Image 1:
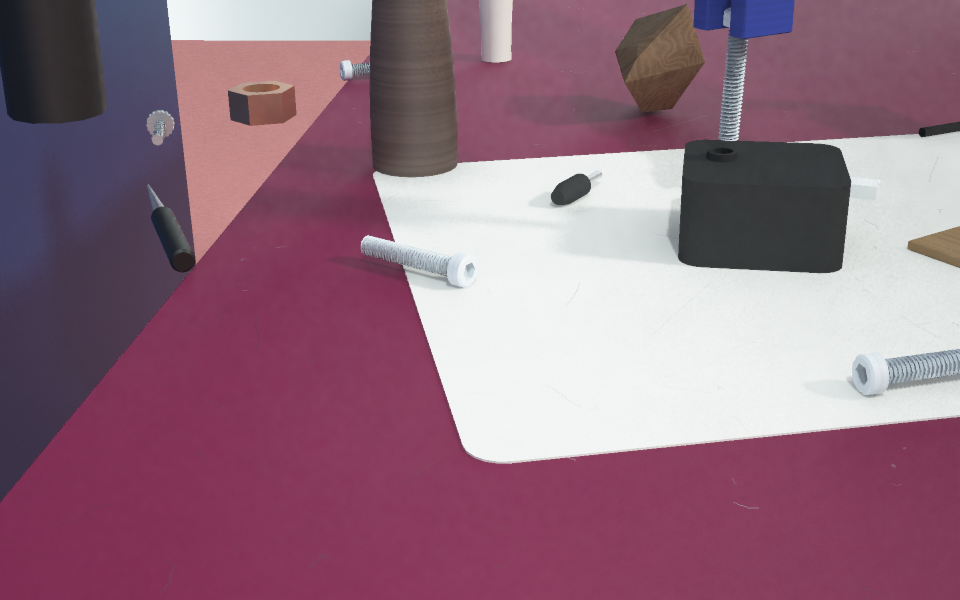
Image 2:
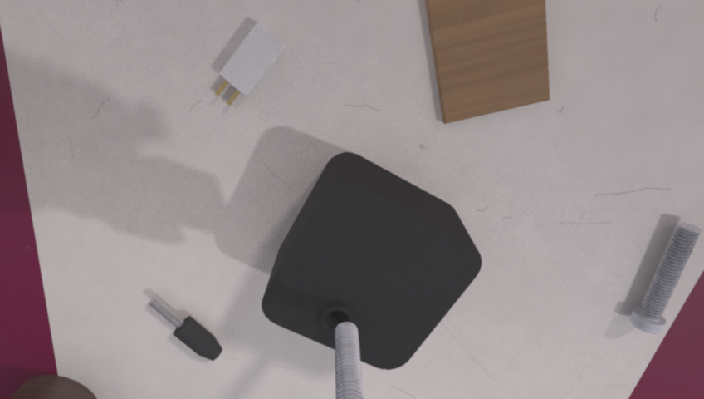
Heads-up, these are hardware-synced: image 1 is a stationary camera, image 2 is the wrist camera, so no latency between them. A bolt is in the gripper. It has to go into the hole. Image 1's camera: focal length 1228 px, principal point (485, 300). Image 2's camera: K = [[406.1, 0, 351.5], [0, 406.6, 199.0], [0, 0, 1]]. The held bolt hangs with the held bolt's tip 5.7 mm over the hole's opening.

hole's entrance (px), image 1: (722, 150)
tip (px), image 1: (728, 138)
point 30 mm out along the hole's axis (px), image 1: (727, 75)
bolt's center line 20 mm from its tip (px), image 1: (733, 88)
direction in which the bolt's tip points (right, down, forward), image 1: [-0.01, 0.91, 0.42]
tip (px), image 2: (346, 330)
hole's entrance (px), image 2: (337, 320)
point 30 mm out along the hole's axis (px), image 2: (334, 389)
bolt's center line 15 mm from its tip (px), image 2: (348, 363)
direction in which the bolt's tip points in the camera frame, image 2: [-0.05, -0.38, 0.92]
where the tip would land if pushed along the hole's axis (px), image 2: (346, 319)
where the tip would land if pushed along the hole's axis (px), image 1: (727, 152)
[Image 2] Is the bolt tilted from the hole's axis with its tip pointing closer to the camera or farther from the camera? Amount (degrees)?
0.6 degrees farther
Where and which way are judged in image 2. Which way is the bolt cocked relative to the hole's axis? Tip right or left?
left
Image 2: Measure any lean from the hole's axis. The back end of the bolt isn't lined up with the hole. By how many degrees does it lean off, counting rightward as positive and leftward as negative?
+2.6°
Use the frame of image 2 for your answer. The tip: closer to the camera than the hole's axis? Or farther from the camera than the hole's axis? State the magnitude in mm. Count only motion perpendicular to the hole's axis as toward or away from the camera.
1 mm closer
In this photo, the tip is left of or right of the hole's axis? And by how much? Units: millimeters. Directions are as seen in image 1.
2 mm right
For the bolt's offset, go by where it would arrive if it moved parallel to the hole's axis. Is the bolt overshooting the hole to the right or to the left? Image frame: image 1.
right
